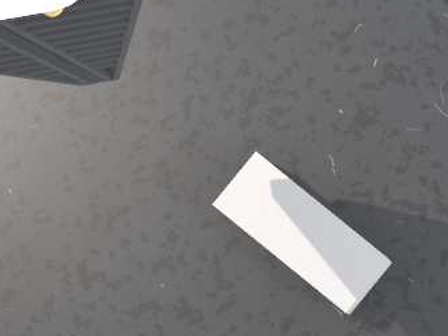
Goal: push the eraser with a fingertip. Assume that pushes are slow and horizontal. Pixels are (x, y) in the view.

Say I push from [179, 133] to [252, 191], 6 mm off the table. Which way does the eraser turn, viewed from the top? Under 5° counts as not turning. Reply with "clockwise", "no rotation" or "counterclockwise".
no rotation

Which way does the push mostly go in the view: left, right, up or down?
right
